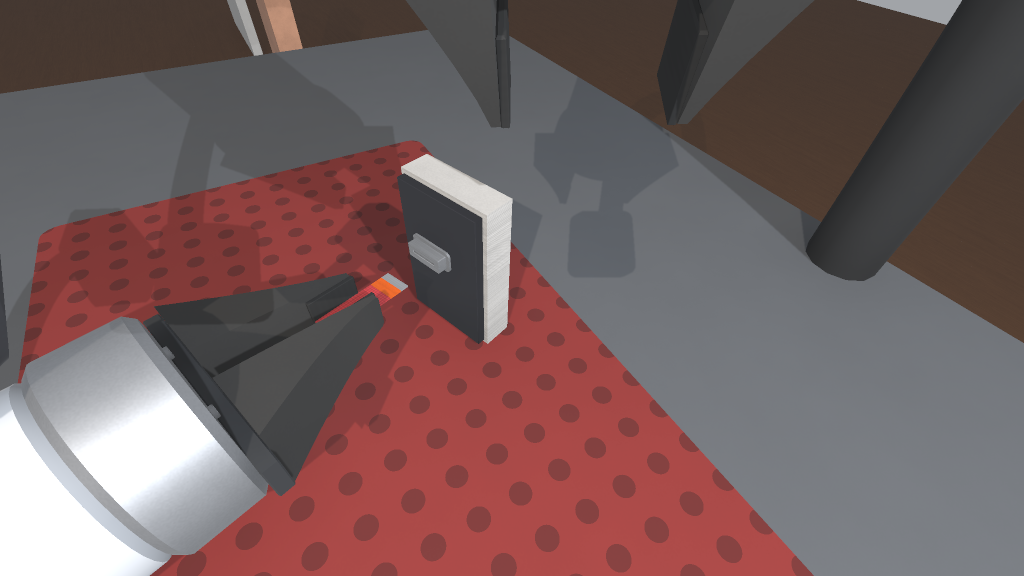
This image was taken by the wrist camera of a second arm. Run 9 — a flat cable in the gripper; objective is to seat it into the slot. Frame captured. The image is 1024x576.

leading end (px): [397, 279]
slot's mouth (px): [423, 258]
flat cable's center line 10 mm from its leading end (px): [380, 291]
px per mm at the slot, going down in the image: 2.1
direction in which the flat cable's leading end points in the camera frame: [0.64, -0.54, 0.55]
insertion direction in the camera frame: [0.65, -0.53, 0.54]
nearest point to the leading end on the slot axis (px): [392, 278]
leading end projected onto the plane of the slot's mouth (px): [429, 258]
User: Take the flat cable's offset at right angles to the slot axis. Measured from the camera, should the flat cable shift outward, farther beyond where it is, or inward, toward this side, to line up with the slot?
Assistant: Outward
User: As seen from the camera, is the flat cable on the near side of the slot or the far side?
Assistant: near
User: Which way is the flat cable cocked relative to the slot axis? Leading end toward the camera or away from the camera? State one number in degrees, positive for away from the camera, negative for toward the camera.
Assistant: 0
